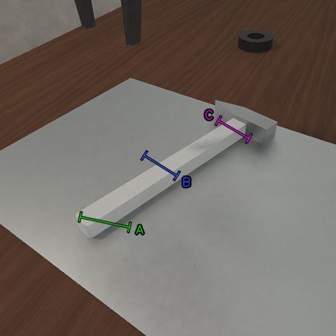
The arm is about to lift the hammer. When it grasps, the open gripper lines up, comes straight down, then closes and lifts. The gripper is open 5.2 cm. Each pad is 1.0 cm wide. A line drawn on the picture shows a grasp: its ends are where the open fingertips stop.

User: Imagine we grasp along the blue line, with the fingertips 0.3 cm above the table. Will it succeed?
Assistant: No
